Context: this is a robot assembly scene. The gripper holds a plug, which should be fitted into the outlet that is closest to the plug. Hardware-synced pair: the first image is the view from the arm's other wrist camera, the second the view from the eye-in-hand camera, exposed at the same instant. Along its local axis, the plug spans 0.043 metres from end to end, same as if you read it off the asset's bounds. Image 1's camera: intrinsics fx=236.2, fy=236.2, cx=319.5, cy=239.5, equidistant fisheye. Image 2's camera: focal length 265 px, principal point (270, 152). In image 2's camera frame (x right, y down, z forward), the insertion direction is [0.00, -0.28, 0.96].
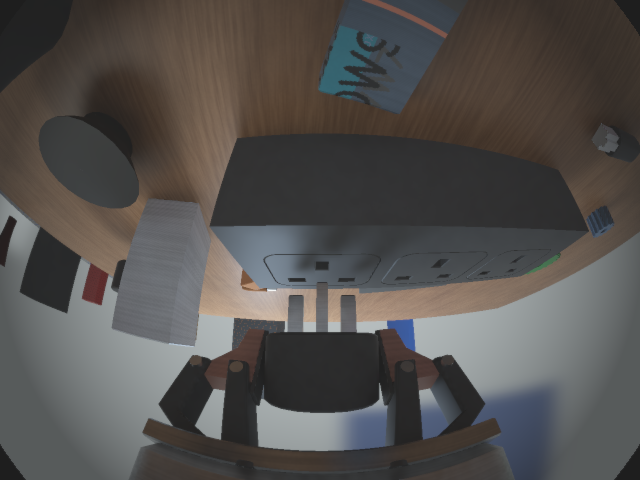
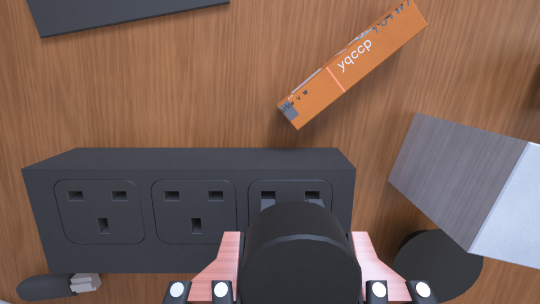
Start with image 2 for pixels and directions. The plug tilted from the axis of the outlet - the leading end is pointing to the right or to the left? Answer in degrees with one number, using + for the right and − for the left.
0
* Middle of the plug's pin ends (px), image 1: (322, 290)
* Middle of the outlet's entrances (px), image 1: (322, 272)
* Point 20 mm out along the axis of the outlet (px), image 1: (322, 322)
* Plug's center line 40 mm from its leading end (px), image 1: (321, 393)
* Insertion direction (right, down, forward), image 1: [0.00, -0.89, 0.46]
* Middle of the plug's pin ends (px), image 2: (290, 220)
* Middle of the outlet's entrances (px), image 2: (289, 213)
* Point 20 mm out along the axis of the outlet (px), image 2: (293, 236)
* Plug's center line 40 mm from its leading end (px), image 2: (300, 282)
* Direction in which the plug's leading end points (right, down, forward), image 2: [0.00, -0.28, 0.96]
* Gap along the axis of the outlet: 7 mm
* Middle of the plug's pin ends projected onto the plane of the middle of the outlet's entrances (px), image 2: (289, 212)
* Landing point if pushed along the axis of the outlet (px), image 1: (322, 273)
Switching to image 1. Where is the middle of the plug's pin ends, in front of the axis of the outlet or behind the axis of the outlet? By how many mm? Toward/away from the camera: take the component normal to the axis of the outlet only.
0 mm
